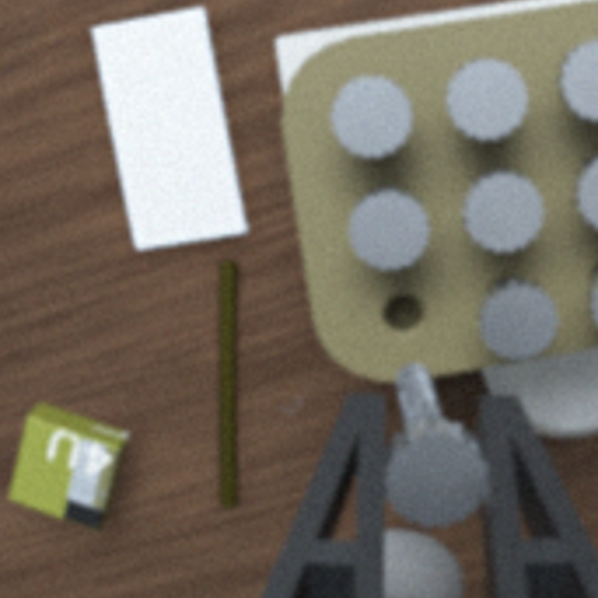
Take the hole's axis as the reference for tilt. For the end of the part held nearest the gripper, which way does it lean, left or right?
right
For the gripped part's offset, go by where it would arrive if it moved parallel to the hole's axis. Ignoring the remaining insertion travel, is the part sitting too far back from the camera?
Yes.
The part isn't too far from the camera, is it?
Yes, it is.
